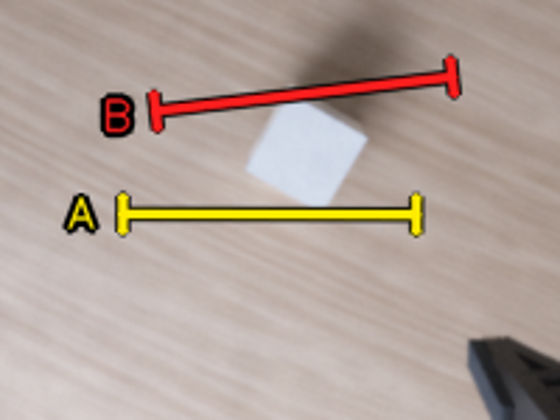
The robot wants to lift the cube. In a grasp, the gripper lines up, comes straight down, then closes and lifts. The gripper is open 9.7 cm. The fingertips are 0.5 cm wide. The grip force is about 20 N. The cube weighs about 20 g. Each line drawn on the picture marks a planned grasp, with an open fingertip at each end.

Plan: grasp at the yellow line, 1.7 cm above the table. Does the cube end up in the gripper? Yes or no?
No
